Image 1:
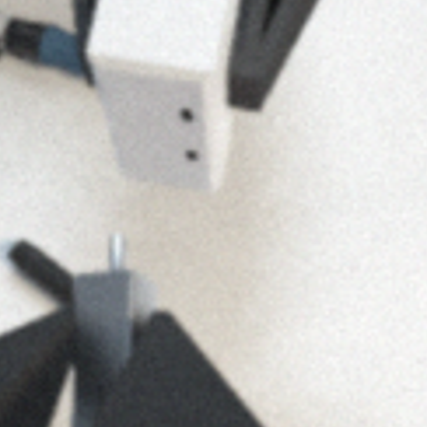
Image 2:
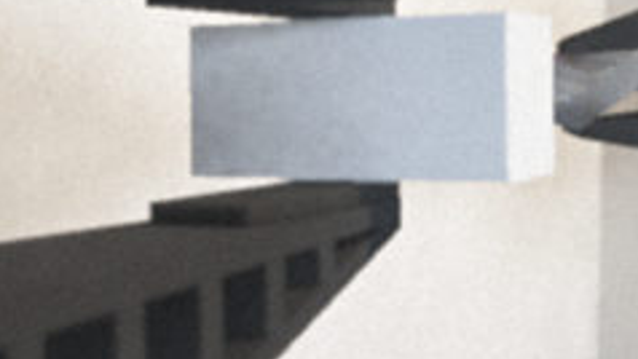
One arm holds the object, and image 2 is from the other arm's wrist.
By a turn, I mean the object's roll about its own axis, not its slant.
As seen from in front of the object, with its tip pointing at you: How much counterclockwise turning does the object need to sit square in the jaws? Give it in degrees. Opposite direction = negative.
17.6
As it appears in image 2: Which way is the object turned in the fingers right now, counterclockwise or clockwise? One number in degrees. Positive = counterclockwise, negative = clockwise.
-17.6
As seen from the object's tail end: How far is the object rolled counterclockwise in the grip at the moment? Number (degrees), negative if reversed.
17.6
